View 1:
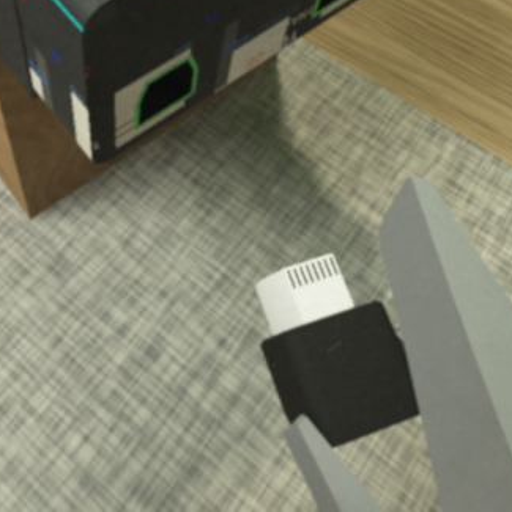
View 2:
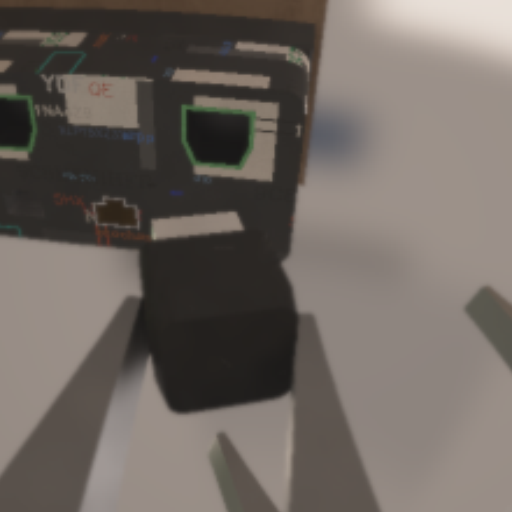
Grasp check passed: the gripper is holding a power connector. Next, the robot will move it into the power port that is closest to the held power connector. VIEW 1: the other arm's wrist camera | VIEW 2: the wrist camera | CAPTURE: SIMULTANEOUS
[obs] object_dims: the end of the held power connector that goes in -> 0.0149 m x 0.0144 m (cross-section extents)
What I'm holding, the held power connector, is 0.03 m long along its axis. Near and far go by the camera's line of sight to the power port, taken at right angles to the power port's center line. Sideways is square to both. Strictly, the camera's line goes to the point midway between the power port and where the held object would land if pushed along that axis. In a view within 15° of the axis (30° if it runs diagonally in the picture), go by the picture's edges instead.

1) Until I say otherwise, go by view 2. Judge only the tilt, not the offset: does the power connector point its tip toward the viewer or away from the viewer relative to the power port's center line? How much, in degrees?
Away, 15°

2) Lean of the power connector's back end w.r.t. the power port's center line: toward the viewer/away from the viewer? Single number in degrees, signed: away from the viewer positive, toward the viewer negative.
-15

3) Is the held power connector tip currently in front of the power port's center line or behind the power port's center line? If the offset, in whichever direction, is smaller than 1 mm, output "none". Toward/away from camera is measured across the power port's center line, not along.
In front

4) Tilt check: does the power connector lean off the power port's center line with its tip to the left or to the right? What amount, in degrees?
Left, 16°

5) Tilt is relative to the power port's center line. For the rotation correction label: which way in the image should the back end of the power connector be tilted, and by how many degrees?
Left, 16°
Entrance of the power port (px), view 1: (166, 90)
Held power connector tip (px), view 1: (297, 268)
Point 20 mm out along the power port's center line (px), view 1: (224, 153)
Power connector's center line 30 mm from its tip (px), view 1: (359, 428)
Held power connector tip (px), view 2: (194, 249)
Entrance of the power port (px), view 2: (217, 138)
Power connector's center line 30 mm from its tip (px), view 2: (230, 362)
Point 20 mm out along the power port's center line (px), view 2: (204, 187)
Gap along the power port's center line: 4.6 cm
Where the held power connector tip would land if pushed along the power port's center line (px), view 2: (229, 118)
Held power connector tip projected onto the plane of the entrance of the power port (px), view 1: (156, 111)
